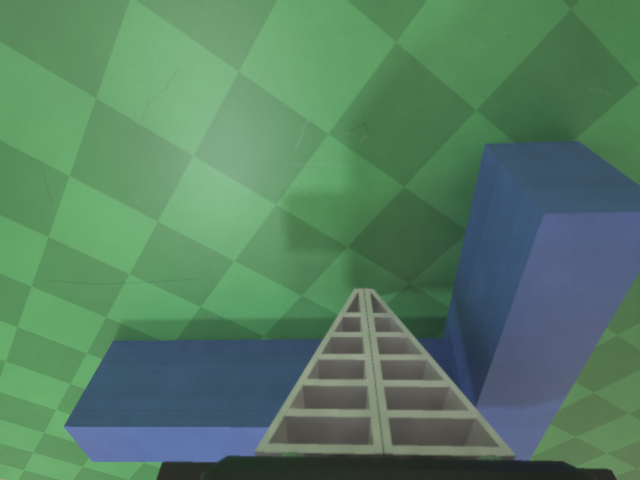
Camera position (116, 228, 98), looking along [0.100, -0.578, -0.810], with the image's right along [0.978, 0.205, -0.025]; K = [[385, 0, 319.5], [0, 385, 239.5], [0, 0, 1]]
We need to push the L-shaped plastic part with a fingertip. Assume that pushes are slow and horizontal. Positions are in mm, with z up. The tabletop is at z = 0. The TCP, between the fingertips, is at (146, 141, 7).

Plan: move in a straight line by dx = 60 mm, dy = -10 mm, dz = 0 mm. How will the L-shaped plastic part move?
It slides, and turns clockwise by about 10° (seen from above).
